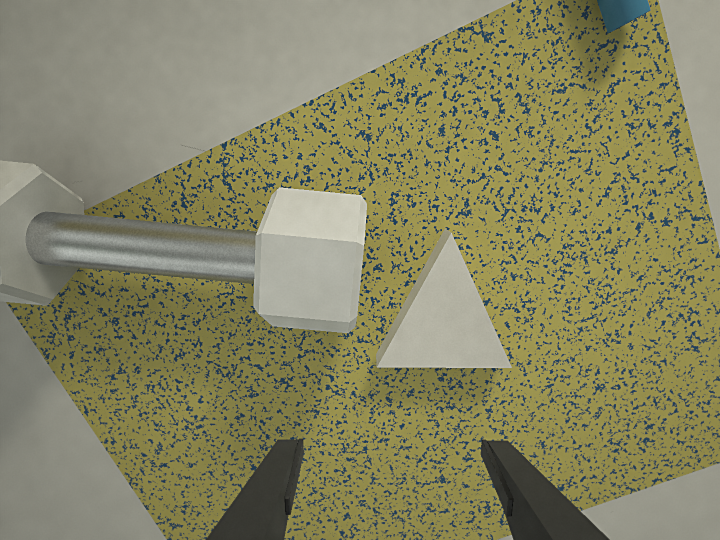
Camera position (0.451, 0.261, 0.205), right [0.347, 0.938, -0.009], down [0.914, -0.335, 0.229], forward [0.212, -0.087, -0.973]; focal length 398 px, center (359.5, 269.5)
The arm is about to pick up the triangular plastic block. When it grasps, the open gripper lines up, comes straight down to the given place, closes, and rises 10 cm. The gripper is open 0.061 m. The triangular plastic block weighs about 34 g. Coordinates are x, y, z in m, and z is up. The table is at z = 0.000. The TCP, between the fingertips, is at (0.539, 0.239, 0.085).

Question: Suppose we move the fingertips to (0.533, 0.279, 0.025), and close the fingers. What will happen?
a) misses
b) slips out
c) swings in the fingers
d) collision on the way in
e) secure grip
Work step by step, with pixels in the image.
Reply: Open fingertips: (394, 326) and (522, 327)
Their height above the table: 0.025 m
Way in: clear.
Between the pads: nothing. They close 0.010 m short of it.
Answer: a

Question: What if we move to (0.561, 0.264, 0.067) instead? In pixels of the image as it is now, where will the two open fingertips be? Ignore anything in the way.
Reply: (390, 442) and (545, 443)

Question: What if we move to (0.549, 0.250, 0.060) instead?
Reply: (347, 416) and (497, 417)

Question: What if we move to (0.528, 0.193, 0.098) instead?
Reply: (150, 487) and (343, 488)
